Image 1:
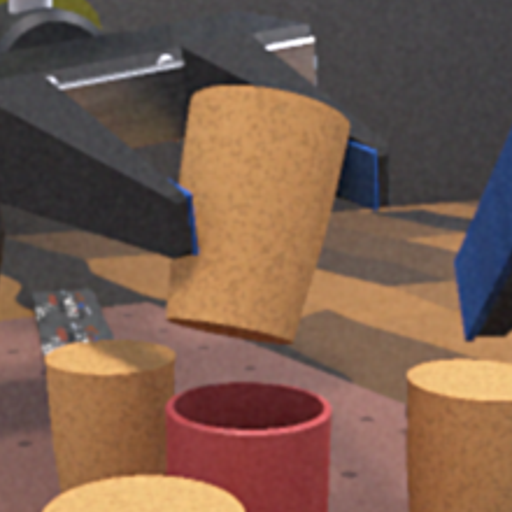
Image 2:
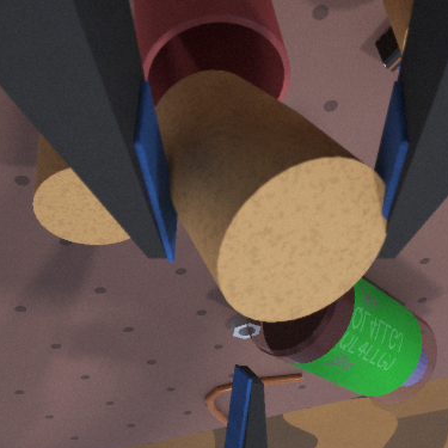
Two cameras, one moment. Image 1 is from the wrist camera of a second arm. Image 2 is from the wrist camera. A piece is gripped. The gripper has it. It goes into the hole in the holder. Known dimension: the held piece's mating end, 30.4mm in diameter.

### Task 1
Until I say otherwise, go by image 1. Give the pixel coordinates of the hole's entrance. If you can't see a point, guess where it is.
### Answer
[248, 405]
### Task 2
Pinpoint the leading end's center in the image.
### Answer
[229, 331]
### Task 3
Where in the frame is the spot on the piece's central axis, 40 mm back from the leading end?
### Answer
[266, 136]
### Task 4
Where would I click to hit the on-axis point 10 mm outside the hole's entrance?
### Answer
[248, 357]
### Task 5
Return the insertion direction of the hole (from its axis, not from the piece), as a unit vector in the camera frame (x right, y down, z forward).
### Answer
[0.01, 0.96, 0.28]
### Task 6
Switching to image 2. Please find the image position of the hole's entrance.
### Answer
[217, 83]
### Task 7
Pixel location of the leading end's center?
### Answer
[207, 129]
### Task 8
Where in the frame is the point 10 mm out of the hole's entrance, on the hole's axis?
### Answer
[222, 113]
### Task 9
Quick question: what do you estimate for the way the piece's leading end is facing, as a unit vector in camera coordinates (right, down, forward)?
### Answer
[-0.44, -0.59, 0.68]
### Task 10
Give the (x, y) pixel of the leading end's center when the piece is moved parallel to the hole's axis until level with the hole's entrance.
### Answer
[199, 81]
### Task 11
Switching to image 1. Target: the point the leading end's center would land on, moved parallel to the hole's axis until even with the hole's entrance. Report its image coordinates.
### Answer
[228, 405]
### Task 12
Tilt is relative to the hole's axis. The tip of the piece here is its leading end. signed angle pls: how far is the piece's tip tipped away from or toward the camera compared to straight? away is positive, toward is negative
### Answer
-19°
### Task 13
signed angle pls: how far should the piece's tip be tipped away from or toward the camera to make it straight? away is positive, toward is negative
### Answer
+19°
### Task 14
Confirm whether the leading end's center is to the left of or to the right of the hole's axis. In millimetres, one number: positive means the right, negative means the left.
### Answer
-4
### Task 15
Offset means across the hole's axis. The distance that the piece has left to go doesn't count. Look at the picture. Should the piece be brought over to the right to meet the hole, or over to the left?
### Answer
right
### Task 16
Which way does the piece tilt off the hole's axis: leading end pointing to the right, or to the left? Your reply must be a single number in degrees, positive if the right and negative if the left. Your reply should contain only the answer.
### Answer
-10
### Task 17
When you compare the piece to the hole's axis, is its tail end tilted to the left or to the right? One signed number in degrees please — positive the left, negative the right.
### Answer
-10
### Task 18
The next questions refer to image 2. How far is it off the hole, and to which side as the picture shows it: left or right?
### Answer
4 mm to the left
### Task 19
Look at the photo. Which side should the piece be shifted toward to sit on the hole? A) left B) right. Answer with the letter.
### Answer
B
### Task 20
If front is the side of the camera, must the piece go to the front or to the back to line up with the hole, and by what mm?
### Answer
To the back, 1 mm.
